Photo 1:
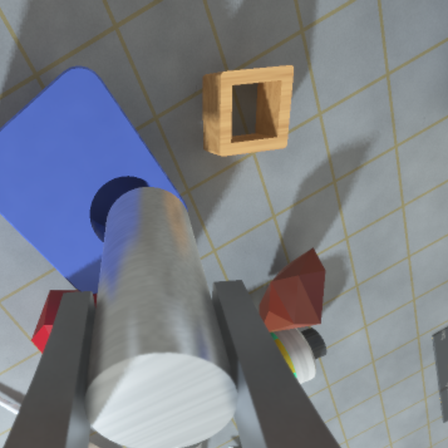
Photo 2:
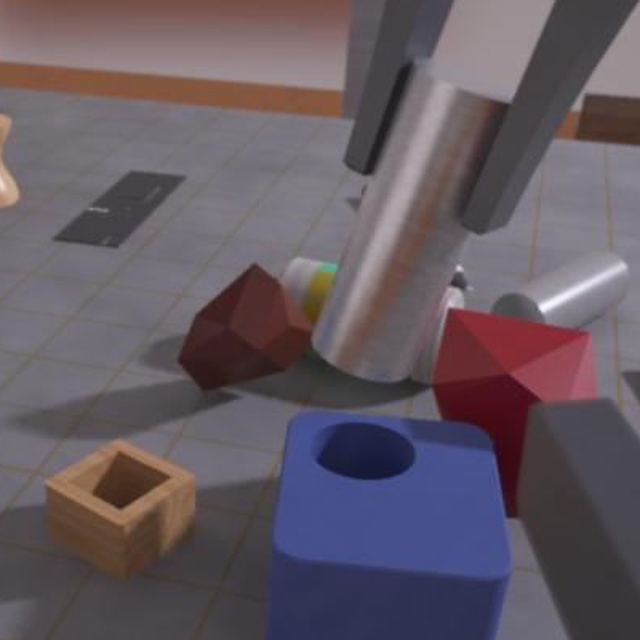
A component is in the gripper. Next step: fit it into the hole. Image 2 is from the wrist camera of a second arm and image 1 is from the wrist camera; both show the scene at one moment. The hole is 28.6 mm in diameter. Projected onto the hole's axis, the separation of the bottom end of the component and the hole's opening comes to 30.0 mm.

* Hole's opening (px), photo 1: [127, 214]
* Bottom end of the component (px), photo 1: [147, 227]
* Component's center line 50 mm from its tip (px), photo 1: [155, 336]
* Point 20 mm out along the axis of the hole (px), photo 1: [137, 230]
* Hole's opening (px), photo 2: [362, 449]
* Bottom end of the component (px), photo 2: [361, 353]
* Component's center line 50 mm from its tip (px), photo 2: [439, 161]
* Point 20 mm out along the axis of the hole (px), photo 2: [369, 384]
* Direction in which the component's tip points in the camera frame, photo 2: [-0.26, 0.79, 0.56]
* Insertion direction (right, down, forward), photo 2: [-0.01, 0.83, 0.56]
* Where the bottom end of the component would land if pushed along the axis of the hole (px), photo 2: [350, 453]
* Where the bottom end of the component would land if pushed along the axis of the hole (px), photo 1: [129, 204]
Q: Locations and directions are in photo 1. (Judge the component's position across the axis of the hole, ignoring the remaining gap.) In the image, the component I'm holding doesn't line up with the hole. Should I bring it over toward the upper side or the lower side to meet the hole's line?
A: lower
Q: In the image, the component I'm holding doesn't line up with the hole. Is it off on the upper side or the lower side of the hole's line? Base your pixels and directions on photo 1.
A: upper
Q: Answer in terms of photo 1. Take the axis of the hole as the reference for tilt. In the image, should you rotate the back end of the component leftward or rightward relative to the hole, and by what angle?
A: Rightward, 11°
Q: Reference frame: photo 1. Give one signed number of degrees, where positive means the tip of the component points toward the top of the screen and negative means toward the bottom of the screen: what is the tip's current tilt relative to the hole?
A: 9
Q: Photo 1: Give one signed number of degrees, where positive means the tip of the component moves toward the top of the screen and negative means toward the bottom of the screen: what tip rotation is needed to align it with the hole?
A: -9
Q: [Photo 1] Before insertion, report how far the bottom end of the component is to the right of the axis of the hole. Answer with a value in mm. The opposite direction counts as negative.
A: 1.1
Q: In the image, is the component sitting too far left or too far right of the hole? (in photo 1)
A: Right
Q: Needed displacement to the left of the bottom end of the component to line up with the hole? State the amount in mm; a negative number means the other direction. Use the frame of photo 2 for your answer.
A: -3.1
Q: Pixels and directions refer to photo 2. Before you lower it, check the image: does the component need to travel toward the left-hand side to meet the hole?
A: No
